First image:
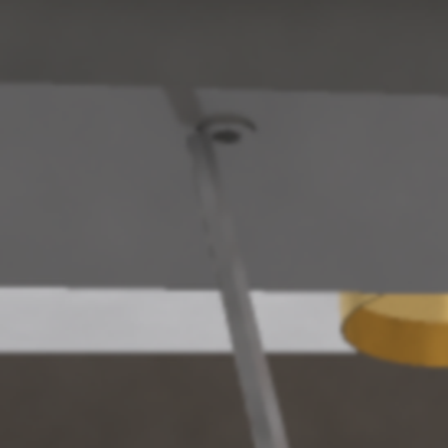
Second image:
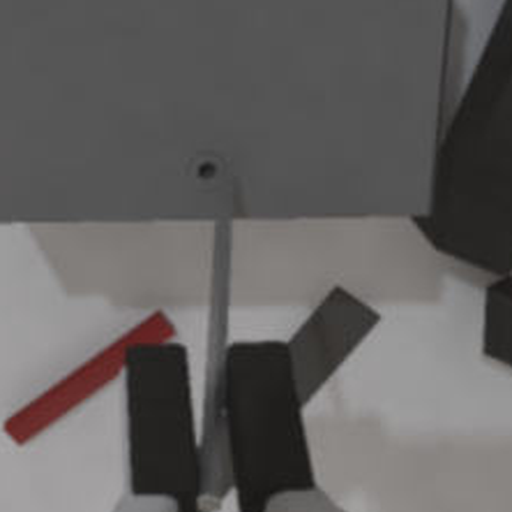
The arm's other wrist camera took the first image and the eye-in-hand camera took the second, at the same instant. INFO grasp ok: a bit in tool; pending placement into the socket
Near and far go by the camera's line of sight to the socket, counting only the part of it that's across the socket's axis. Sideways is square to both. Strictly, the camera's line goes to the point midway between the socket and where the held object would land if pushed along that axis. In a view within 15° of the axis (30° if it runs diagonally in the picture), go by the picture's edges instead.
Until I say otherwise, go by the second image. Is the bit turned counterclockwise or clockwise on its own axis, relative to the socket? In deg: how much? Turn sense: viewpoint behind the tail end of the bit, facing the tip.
Can't tell exactly from this view: somewhere between 13 degrees clockwise and 19 degrees counterclockwise. A closer look or another angle would help.

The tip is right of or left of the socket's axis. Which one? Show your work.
Tip at (226, 174), socket at (207, 171)
Gap along the axis ≈ 0.5 mm
Pushed straight in, it lands at (225, 173)
Its miss has a component of 16.7 px right
Scale that way ≈ 5.7 px/mm
Offset = 16.7 / 5.7 = 2.9 mm
=> right

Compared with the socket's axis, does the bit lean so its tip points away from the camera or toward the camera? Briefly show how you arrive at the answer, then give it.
Tip at (226, 174)
50 mm back along its center line: (215, 380)
If it were straight, that would be at (281, 312)
The difference has a component of 48.8 px away from the camera
At about 6.87 px/mm, that's 48.8 / 6.87 = 7.1 mm
Its tail end leans asin(7.1 / 50) = 8° that way, so its tip points toward the camera
=> toward

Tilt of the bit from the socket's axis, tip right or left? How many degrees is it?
right, 13 degrees

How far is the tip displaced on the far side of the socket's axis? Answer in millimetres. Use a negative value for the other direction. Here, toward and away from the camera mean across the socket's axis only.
+1.5

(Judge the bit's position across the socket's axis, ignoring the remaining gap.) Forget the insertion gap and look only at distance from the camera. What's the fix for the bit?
Move it toward the camera.
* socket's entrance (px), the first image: (226, 137)
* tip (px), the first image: (197, 138)
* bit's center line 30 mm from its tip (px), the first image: (253, 369)
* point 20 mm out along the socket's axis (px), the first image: (229, 304)
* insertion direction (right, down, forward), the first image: [-0.02, -0.90, 0.43]
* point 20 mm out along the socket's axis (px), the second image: (223, 216)
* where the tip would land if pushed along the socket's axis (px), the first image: (197, 135)
